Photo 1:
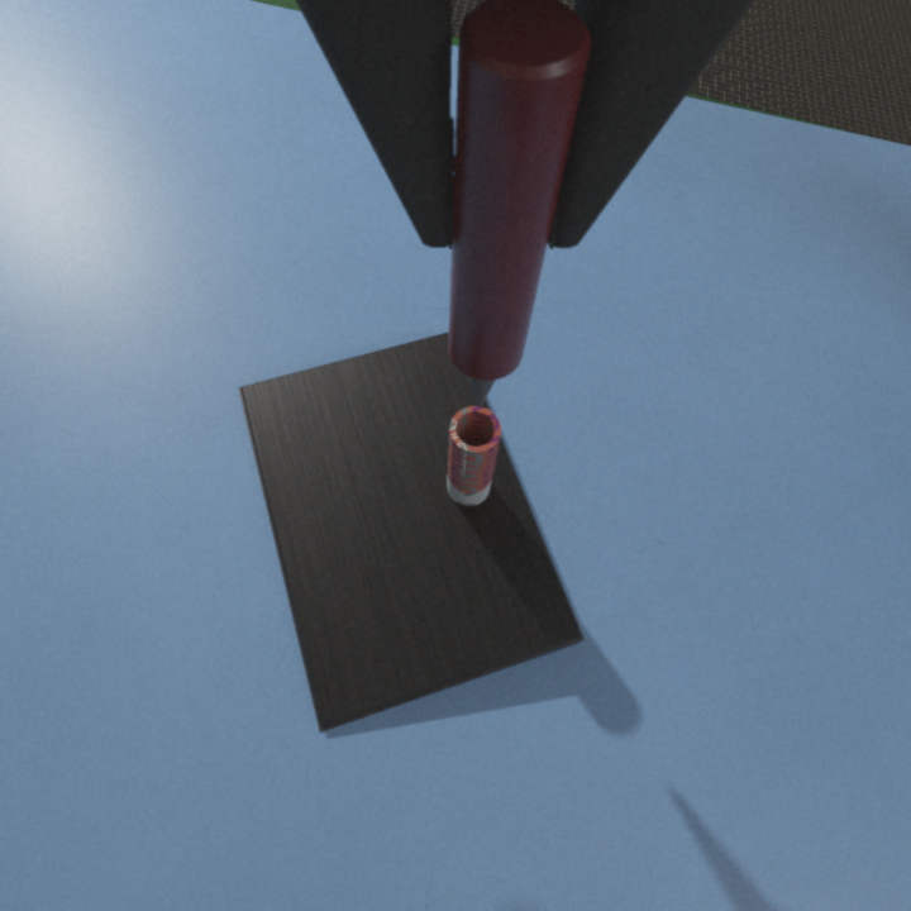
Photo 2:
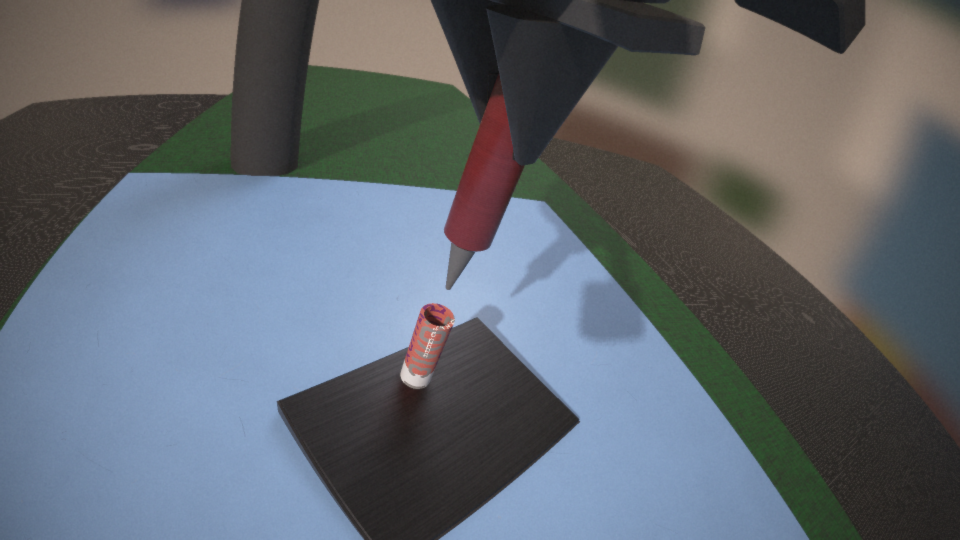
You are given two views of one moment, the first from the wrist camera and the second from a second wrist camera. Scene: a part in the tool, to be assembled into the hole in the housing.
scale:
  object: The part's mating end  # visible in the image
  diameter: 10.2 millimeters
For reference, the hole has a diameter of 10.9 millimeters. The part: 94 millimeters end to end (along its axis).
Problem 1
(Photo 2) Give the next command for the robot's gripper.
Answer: It's lined up and straight, so push it straight in.
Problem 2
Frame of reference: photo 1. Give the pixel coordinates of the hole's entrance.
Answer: (475, 428)
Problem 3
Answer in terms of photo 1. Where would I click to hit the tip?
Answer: (479, 402)
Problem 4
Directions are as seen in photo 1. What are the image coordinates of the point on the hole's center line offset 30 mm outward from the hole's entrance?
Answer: (482, 369)
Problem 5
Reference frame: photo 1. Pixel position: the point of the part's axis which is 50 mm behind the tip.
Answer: (496, 268)
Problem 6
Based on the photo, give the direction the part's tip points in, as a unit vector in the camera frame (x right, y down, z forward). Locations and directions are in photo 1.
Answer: [-0.03, 0.42, 0.91]
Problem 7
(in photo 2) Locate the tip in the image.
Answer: (448, 288)
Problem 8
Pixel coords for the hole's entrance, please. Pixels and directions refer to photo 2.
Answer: (437, 316)
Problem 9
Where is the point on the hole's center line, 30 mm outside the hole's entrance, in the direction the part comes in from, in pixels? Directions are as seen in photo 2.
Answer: (459, 256)
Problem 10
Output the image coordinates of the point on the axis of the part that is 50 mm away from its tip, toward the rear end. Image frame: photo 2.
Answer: (494, 166)
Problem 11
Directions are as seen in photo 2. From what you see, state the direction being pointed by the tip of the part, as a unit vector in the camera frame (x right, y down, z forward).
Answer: [-0.32, 0.75, 0.57]
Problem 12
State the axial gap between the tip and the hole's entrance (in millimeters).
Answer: 14.8 mm
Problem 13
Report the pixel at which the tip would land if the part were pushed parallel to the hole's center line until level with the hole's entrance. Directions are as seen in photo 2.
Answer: (437, 315)
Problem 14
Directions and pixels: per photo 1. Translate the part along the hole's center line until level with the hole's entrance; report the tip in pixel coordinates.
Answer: (475, 429)
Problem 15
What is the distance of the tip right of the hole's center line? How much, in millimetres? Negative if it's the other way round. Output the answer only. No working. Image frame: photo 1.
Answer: 0.1
